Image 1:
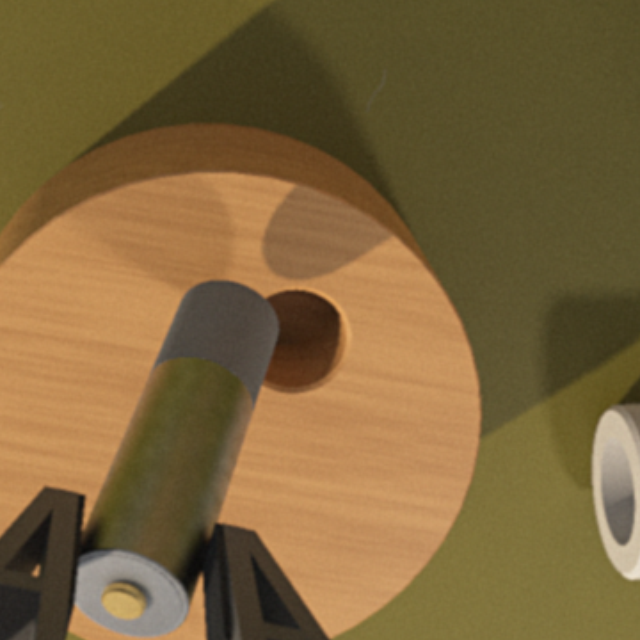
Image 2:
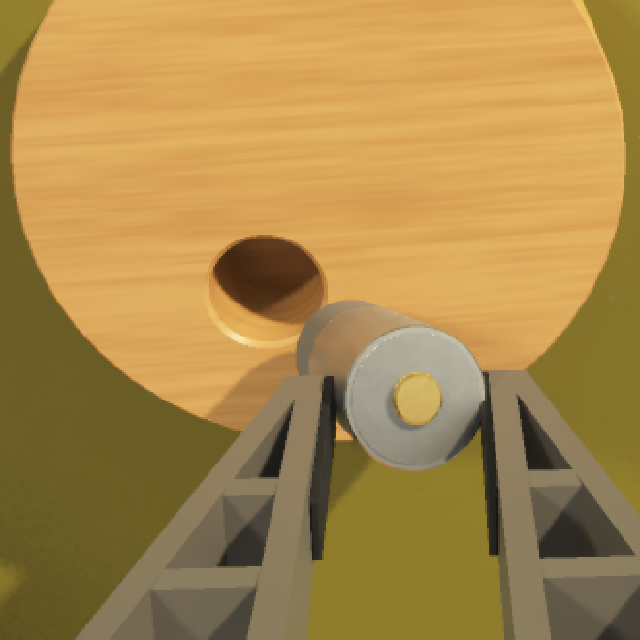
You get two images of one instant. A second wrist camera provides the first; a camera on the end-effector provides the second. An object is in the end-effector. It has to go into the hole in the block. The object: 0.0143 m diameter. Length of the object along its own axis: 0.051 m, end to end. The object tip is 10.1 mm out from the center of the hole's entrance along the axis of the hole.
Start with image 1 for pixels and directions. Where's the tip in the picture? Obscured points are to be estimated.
(228, 319)

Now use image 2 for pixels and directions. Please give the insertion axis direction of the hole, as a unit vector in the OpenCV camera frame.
[-0.03, -0.30, 0.95]

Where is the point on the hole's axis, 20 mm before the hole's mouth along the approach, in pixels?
(250, 361)

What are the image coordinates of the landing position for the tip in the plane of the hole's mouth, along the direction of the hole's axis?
(353, 319)

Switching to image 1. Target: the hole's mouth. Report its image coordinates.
(294, 340)

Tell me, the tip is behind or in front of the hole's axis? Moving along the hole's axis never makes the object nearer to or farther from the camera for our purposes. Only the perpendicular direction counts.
in front

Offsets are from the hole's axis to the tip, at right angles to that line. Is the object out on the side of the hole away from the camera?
No

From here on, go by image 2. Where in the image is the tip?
(349, 354)

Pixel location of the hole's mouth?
(265, 292)

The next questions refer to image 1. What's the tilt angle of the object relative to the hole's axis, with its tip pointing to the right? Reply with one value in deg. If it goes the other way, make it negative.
+19

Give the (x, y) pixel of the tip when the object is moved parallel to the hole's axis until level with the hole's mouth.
(225, 295)

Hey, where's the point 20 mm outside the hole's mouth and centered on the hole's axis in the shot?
(308, 394)

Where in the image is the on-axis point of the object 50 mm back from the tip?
(125, 596)

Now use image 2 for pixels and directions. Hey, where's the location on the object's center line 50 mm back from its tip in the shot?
(416, 397)

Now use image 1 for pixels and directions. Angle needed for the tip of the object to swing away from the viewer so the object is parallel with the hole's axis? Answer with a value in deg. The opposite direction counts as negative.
+15

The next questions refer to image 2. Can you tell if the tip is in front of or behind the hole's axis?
behind

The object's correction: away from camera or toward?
Toward the camera.
